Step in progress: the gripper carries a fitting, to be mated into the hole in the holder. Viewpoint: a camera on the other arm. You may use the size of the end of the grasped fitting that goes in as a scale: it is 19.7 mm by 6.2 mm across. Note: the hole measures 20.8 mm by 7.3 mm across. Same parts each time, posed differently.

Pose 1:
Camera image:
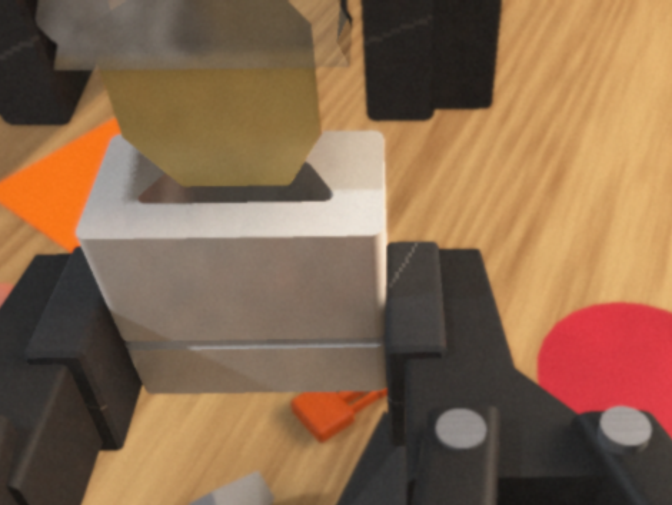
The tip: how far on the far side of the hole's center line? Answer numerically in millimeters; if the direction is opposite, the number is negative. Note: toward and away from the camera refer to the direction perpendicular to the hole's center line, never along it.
0.0
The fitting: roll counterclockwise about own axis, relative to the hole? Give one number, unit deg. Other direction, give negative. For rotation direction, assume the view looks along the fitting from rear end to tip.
0
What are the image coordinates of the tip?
(237, 174)
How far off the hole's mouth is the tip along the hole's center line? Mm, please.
0.8 mm

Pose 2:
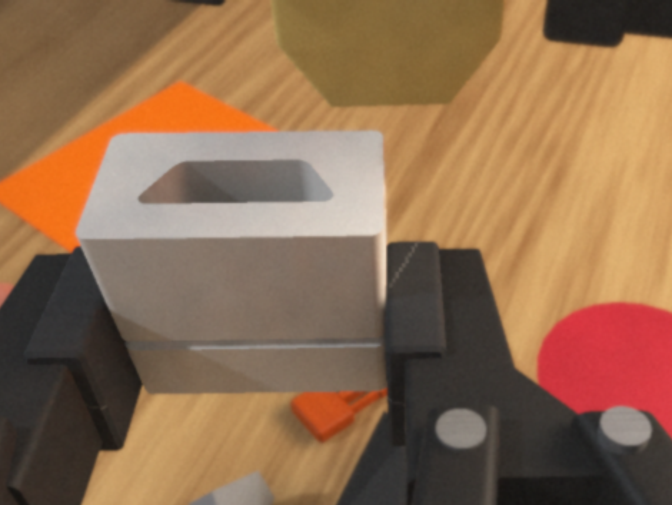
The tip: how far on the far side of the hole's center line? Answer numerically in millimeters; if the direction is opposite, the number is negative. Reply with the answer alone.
-3.4
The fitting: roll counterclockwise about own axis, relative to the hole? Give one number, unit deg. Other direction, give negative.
2
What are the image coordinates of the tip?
(390, 94)
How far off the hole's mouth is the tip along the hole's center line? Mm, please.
11.1 mm

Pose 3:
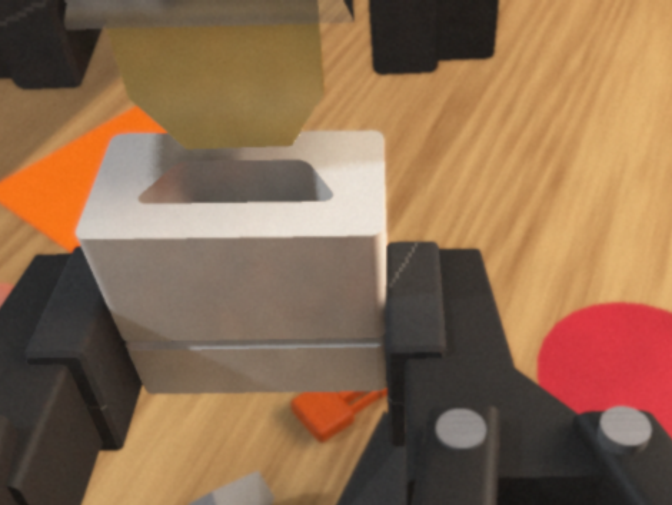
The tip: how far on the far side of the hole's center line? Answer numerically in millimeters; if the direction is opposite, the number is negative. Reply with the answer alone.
4.2
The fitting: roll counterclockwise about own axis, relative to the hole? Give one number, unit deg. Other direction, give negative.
2
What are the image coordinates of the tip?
(240, 137)
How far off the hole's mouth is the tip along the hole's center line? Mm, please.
2.5 mm
